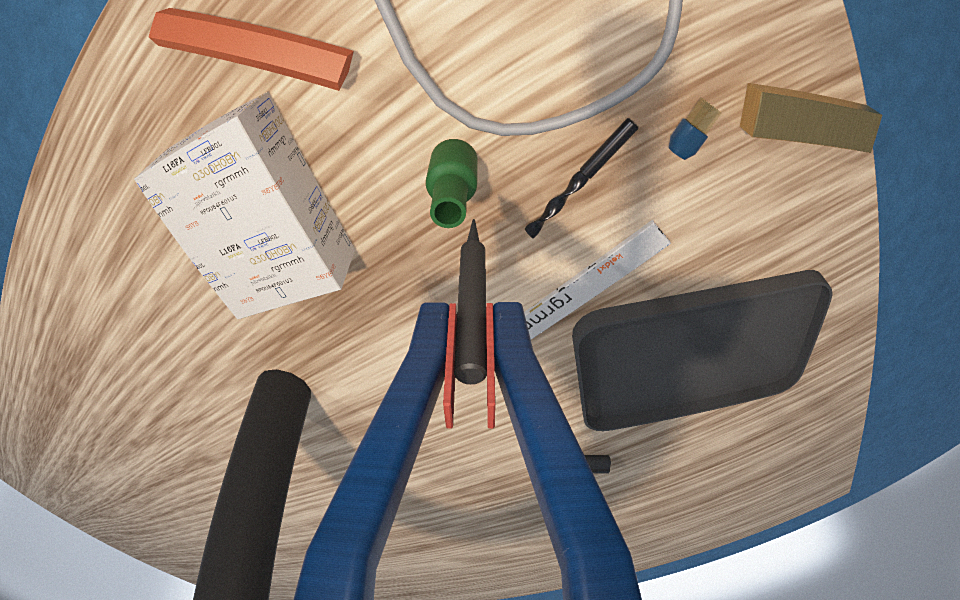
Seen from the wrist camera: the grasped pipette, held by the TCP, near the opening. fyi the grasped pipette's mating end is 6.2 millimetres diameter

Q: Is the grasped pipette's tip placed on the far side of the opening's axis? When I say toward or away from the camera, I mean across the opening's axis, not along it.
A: Yes
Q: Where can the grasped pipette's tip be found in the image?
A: (473, 220)
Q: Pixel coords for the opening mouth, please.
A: (447, 213)
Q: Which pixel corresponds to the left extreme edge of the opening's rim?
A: (434, 212)
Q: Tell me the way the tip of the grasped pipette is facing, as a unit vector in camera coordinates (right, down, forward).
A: [0.00, -0.68, 0.74]
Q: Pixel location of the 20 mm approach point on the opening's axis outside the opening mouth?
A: (445, 239)
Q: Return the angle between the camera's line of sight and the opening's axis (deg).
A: 32°
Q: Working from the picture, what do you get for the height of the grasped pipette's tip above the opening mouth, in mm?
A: 1.3 mm
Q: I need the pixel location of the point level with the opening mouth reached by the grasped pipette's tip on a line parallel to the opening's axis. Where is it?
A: (473, 218)
